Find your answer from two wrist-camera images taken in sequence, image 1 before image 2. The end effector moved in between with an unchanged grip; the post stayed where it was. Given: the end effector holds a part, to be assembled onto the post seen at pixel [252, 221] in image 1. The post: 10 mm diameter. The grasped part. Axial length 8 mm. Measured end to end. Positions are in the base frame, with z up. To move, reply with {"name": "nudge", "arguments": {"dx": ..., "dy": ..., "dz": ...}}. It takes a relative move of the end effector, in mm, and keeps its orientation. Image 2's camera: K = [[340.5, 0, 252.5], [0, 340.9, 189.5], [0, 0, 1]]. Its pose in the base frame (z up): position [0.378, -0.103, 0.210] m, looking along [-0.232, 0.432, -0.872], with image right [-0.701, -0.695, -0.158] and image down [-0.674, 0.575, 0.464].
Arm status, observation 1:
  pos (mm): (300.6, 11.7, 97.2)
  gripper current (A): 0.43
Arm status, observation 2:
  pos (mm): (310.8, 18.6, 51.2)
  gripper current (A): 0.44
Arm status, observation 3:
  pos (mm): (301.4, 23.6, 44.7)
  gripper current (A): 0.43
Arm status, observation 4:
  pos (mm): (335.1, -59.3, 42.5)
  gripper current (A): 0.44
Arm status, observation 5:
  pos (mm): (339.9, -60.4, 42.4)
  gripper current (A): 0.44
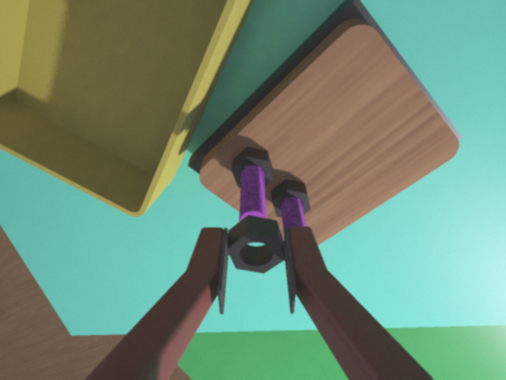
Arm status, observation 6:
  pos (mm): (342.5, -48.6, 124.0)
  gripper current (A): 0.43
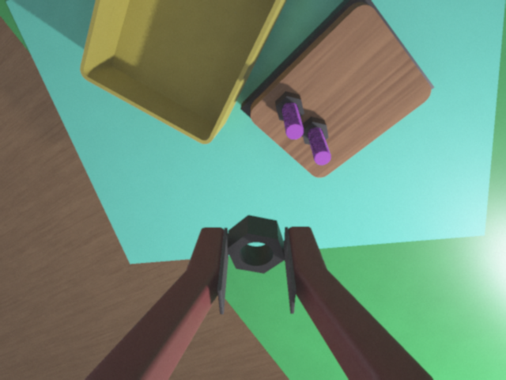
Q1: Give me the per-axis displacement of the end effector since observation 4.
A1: (7.4, 10.7, 81.5)
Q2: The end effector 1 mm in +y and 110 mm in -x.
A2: {"name": "nudge", "arguments": {"dx": -110.0, "dy": 1.0, "dz": 0.0}}
